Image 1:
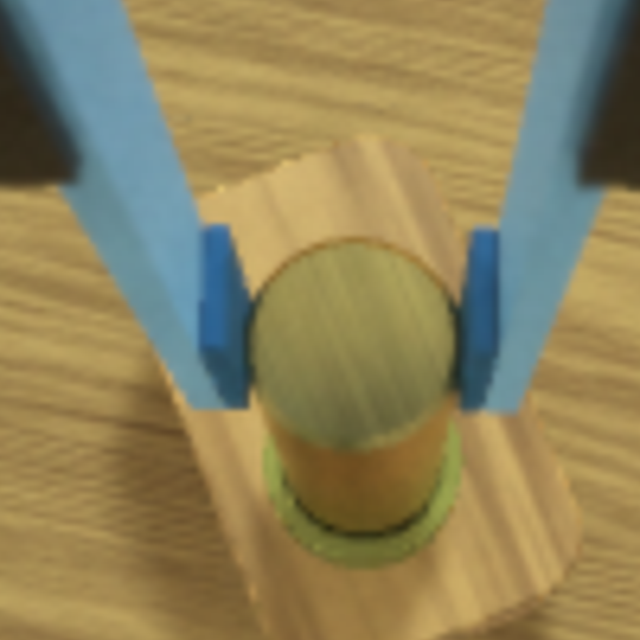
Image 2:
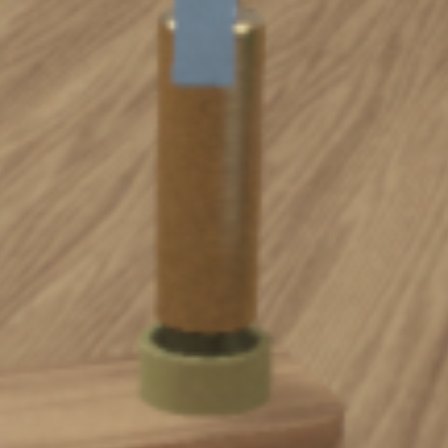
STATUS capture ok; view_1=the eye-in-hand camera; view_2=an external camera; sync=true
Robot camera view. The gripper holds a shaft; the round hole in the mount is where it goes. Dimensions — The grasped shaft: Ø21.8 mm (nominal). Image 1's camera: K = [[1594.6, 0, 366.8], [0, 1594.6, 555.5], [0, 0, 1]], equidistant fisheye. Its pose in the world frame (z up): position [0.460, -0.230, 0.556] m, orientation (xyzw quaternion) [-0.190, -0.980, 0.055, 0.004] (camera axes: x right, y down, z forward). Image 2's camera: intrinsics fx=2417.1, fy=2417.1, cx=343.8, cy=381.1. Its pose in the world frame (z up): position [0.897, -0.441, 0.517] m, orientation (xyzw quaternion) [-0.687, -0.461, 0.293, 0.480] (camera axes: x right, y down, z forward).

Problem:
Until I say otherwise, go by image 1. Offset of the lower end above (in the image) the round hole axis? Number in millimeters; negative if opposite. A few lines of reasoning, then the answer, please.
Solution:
Lower end at (363, 455), round hole at (362, 460)
Gap along the axis ≈ 4.1 mm
Pushed straight in, it lands at (363, 460)
Its miss has a component of 0.0 px down in the image
Scale that way ≈ 7.0 px/mm
Offset = 0.0 / 7.0 = 0.0 mm
So: 0.0
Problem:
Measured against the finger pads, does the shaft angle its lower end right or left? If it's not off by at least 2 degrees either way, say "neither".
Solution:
neither
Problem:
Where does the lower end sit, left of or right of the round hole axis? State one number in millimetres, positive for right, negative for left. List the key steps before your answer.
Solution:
Lower end at (363, 455), round hole at (362, 460)
Gap along the axis ≈ 4.1 mm
Pushed straight in, it lands at (363, 460)
Its miss has a component of 0.9 px right
Scale that way ≈ 7.11 px/mm
Offset = 0.9 / 7.11 = 0.1 mm
So: 0.1
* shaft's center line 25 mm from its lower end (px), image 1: (359, 420)
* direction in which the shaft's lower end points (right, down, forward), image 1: [0.01, 0.11, 0.99]
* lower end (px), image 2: (205, 319)
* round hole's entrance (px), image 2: (205, 337)
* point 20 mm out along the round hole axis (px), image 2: (207, 248)
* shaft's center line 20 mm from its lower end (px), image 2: (207, 229)
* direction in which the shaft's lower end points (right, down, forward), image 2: [-0.04, 0.93, 0.37]
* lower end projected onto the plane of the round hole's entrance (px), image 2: (205, 337)
